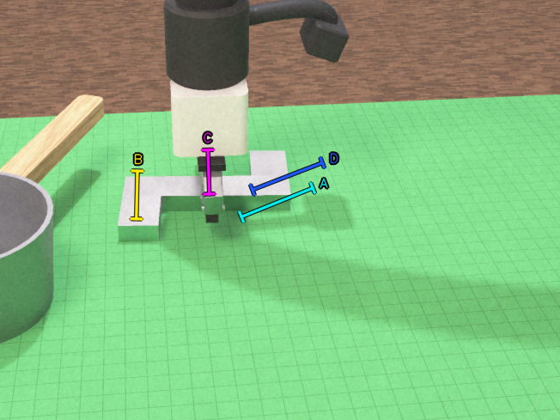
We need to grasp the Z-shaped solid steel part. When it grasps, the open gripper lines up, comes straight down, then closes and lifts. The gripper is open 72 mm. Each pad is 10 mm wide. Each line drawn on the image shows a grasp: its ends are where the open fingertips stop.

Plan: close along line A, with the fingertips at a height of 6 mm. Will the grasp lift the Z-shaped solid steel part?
No
